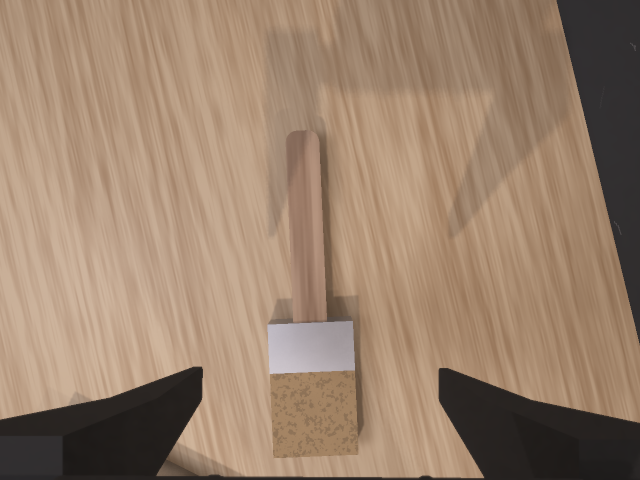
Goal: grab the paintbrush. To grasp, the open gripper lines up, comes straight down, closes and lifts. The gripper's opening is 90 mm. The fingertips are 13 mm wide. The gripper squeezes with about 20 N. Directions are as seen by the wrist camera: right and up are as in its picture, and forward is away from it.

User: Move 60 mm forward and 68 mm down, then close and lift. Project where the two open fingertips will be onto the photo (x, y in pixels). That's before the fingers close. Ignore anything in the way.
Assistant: [238, 463] and [402, 464]

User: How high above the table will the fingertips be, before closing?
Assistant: 6 mm

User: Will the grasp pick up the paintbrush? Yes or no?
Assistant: No
